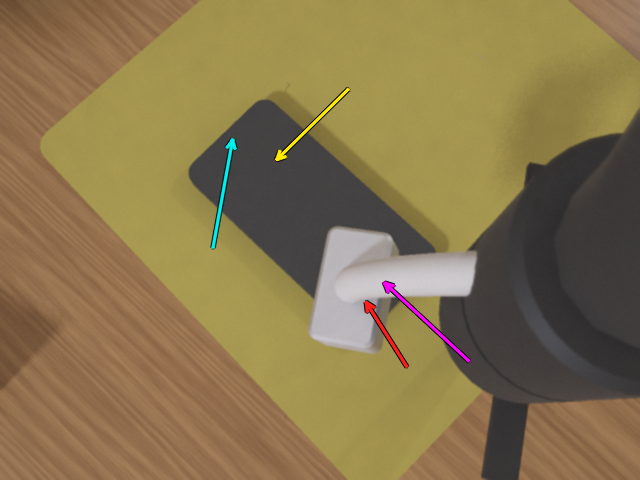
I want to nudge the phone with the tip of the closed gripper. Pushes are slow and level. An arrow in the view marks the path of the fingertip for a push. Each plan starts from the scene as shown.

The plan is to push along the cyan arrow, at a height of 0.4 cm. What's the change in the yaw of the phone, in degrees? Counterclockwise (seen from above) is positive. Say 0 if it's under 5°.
-25

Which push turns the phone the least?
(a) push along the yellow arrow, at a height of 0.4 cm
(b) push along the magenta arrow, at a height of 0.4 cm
(b)
